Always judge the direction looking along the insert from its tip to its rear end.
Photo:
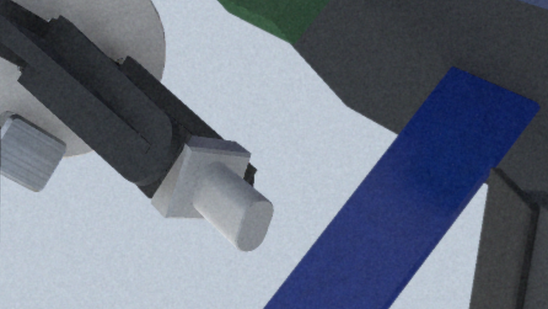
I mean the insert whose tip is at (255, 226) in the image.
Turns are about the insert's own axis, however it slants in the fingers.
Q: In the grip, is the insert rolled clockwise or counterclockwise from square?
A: Counterclockwise
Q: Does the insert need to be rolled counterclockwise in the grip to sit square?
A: No
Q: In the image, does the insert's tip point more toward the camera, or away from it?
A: Toward
